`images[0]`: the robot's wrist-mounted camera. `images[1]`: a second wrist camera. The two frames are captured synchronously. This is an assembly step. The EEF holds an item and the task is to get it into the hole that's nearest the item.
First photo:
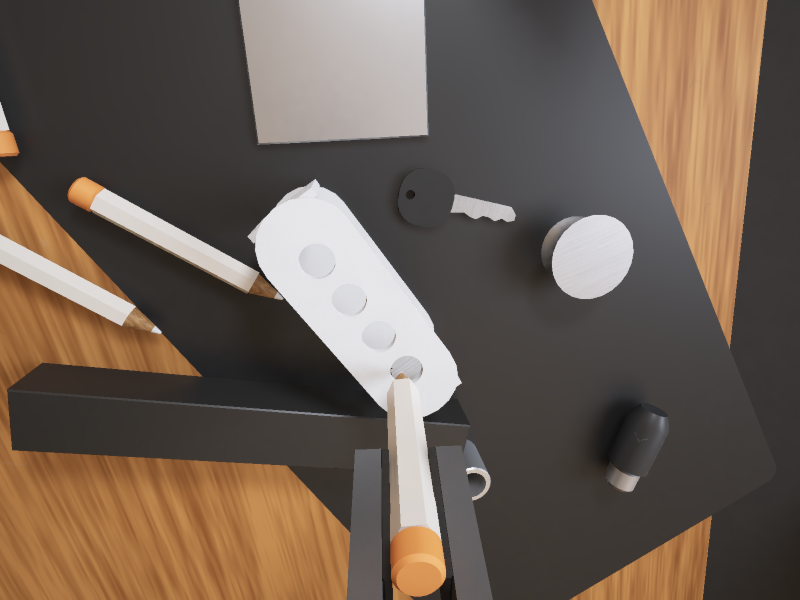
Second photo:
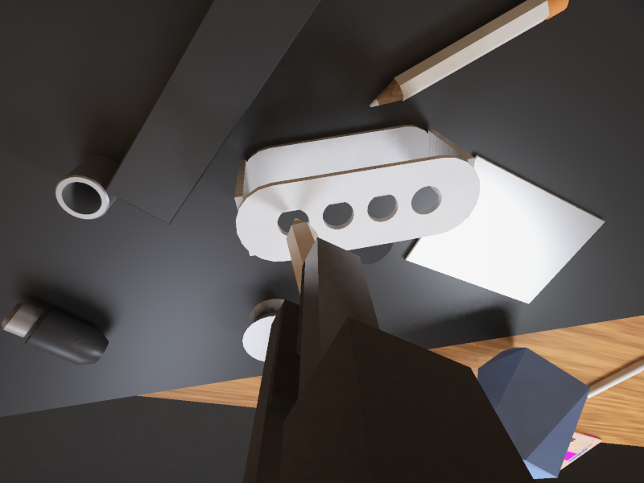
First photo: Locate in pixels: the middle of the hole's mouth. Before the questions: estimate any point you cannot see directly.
(406, 370)
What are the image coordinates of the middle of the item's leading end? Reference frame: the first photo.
(401, 372)
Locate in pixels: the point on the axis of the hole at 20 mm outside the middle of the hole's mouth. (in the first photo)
(415, 398)
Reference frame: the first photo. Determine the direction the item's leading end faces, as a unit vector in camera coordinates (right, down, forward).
[-0.04, -0.31, 0.95]
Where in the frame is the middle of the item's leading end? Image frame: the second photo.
(296, 219)
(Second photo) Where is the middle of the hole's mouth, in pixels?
(293, 223)
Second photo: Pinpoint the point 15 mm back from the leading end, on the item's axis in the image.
(301, 236)
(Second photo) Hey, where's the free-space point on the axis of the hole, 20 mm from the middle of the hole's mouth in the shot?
(297, 251)
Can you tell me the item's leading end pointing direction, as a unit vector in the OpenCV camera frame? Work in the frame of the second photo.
[-0.19, -0.45, 0.87]
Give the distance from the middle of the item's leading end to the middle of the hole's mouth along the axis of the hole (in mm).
1.1
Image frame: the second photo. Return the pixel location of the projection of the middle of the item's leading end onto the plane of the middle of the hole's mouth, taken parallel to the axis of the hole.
(296, 218)
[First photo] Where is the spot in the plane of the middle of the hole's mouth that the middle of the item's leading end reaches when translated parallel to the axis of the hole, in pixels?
(400, 371)
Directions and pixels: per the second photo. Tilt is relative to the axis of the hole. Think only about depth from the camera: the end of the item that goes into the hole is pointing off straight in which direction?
Away from the camera
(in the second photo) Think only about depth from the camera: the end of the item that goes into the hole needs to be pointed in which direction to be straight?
Toward the camera
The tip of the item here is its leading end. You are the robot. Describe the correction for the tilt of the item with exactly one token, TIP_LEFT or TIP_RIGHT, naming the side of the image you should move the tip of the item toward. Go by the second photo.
TIP_RIGHT
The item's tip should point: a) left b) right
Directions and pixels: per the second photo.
b
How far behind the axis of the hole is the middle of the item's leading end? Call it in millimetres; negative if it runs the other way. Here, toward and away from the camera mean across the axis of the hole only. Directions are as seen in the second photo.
-1.9
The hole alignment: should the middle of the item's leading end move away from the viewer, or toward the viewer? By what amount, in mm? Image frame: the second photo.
1.9 mm away
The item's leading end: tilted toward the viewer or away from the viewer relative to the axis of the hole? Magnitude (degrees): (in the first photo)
2 deg away
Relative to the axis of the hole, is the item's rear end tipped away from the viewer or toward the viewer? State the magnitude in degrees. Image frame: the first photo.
2 deg toward
